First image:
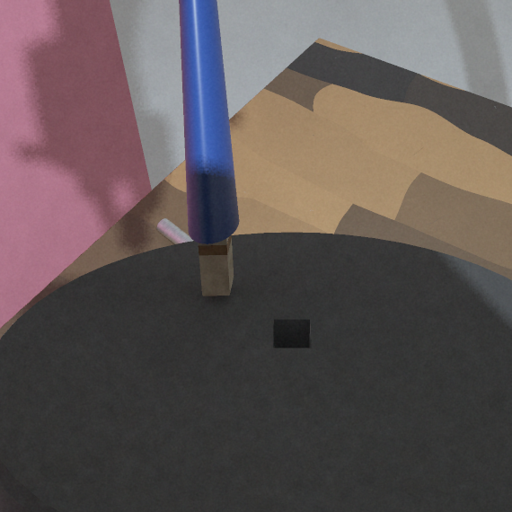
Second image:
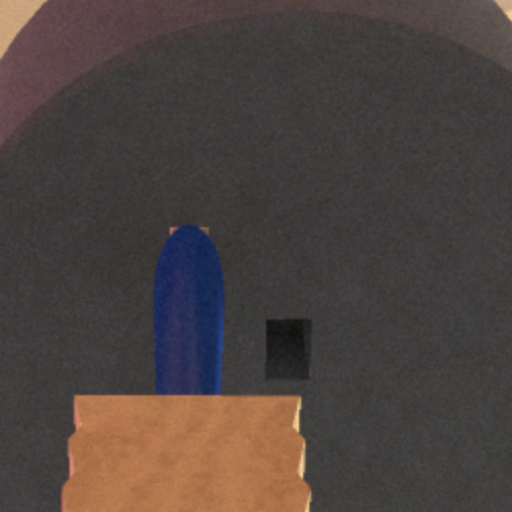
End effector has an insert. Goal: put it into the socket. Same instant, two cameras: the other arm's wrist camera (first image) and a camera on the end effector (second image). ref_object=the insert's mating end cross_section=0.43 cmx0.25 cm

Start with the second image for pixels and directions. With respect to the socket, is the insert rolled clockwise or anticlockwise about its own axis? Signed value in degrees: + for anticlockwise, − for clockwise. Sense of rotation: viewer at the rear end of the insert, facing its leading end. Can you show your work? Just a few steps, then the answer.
Across its leading end, its midline runs from (170, 255) to (208, 255)
Matched to the socket, that would run from (170, 255) to (208, 255)
So it's rolled about 0°
Answer: 0

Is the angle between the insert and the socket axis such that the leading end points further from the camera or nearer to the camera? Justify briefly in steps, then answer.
If it were straight, the insert would be seen about 27° from end-on
It's seen about 26° from end-on
Its rear end leans 27 - 26 = 1° nearer to the camera, so its leading end points further from the camera
Answer: further

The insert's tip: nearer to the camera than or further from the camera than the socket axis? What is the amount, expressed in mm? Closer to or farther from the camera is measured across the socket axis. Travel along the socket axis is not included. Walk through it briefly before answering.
The second image: leading end at (189, 255), socket at (288, 349)
The first image: leading end at (218, 286), socket at (291, 333)
Let g be the gap along the axis, d the offset away from the second image's camera, and s the offset to the right in the second image
s ≈ -6.0 mm
In the second image it looks -7.2 mm out along the axis: 0.52 g + 0.85 d + 0.04 s = -7.2
In the first image it looks 4.3 mm out along the axis: 0.87 g - 0.49 d + 0.05 s = 4.3
Solving: g = 0.5 mm, d = -8.5 mm
Answer: nearer, 8.5 mm

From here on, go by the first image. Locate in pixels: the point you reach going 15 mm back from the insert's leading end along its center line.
(207, 128)

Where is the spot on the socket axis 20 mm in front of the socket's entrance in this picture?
(292, 93)

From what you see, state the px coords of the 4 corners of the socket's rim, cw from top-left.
(273, 319), (309, 319), (311, 347), (272, 347)

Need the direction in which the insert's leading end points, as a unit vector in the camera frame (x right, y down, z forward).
[0.03, 0.93, 0.37]

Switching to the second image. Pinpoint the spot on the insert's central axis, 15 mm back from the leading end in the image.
(188, 368)

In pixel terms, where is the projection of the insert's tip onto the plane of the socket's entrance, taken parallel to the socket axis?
(189, 251)

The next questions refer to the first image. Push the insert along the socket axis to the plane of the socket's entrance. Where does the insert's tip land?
(218, 292)

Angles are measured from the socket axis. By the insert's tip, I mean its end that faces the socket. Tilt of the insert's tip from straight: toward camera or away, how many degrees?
Toward, 2°

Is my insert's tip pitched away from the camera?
No.
